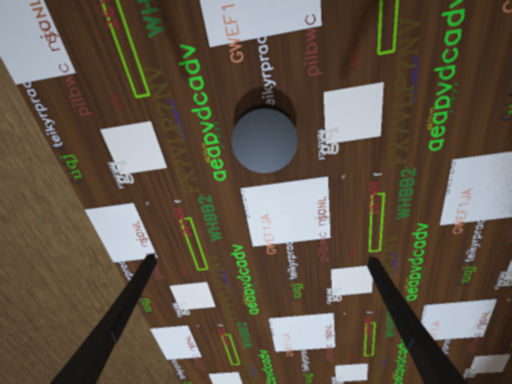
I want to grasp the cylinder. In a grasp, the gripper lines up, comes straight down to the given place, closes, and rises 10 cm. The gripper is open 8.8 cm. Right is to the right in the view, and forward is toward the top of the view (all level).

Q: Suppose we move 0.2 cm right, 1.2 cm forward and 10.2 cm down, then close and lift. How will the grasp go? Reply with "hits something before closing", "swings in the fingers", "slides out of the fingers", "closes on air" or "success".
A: success
